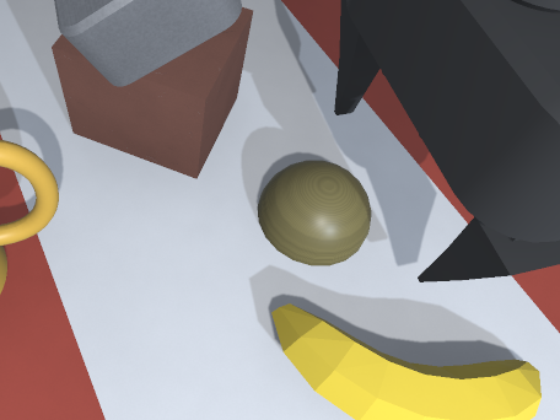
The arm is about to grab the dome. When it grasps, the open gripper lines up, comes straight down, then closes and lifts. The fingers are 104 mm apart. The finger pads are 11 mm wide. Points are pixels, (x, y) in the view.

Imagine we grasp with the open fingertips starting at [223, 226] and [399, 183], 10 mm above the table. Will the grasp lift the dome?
Yes
